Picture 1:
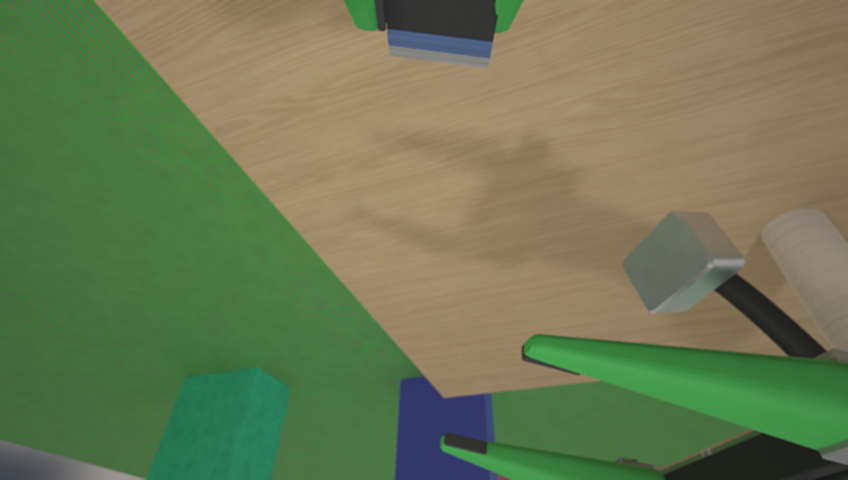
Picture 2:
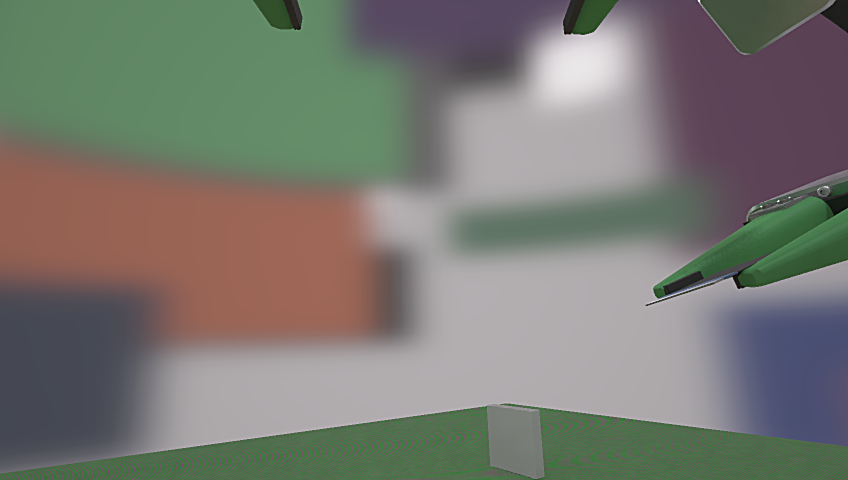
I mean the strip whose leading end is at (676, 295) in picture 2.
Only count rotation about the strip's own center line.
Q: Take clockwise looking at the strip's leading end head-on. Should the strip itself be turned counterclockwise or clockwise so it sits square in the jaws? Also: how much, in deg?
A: clockwise, 8°
